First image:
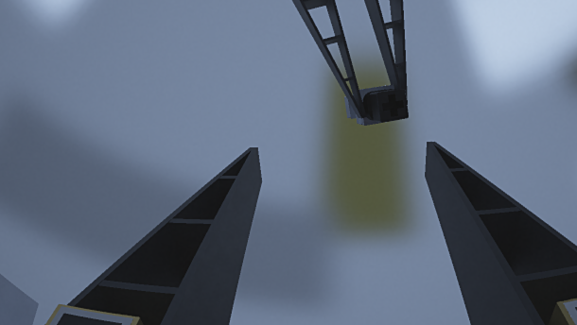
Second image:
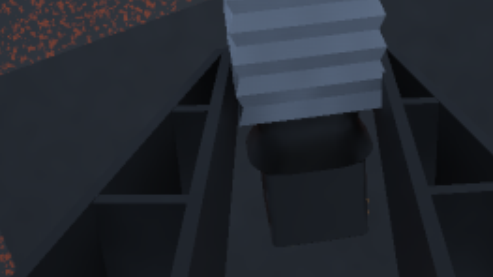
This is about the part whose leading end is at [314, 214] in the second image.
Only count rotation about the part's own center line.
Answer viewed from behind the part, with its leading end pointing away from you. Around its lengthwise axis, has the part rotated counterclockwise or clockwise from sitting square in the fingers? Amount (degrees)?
counterclockwise, 7°
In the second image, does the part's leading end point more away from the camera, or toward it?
away
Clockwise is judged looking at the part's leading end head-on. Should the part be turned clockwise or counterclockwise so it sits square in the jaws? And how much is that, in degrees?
counterclockwise, 7°
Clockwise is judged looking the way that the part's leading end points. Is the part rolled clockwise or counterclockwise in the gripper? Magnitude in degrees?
counterclockwise, 7°
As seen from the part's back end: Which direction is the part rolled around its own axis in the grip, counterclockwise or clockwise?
counterclockwise
